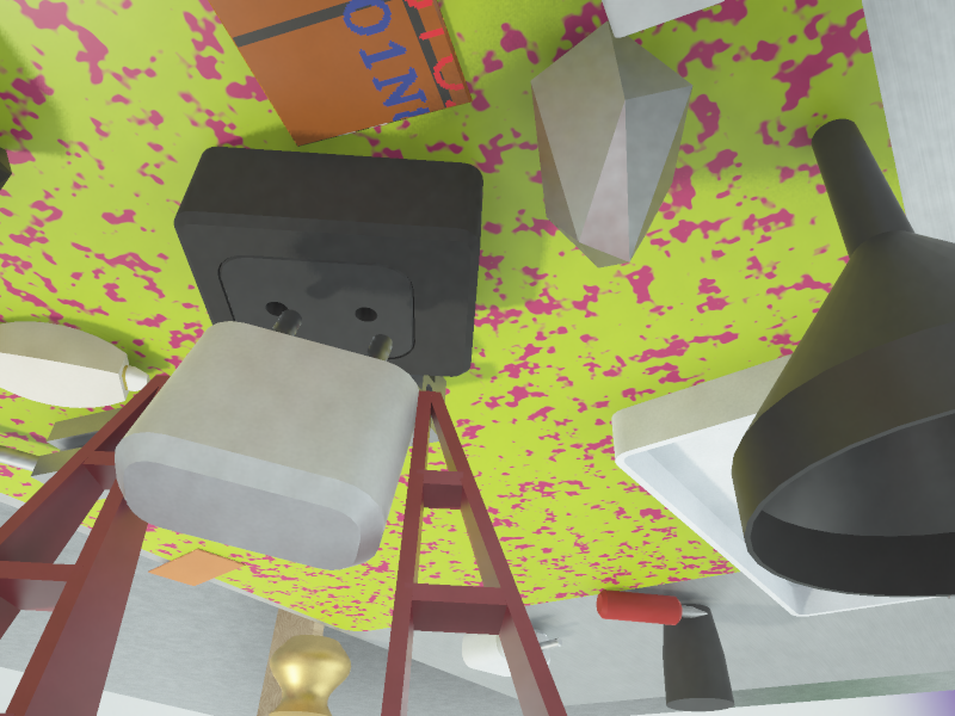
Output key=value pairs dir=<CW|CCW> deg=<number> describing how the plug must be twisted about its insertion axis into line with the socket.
dir=CCW deg=9

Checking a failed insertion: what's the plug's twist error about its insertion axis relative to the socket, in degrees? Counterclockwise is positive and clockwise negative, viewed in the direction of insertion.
-9°

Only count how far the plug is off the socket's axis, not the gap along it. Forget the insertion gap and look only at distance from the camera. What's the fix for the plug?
Move it away from the camera.

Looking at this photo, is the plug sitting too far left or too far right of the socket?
It's sitting too far right.

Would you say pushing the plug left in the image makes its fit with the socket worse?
No

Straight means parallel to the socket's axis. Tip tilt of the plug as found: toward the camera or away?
As found, the tip is tilted 15° away from the camera.

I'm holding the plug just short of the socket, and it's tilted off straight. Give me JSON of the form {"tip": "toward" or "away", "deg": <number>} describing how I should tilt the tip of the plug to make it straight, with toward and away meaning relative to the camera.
{"tip": "toward", "deg": 15}

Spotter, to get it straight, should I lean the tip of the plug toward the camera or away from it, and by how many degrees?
Toward the camera, 15°

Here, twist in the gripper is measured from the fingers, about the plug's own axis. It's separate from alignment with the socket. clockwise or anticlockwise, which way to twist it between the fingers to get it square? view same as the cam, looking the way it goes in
anticlockwise

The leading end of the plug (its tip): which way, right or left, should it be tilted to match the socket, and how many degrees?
Left, 10°

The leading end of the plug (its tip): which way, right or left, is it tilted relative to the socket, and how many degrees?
Right, 10°

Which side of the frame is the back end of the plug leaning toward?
Left
